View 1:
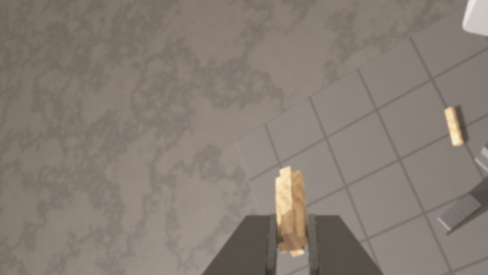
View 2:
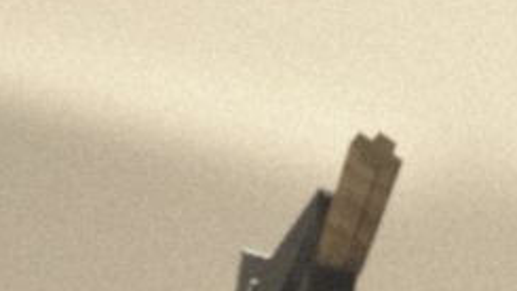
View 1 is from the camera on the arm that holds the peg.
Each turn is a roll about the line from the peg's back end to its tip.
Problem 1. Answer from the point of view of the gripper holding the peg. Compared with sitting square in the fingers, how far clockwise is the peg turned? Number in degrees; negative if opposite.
-22
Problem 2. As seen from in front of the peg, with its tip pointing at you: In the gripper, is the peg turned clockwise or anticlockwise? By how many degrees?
clockwise, 22°
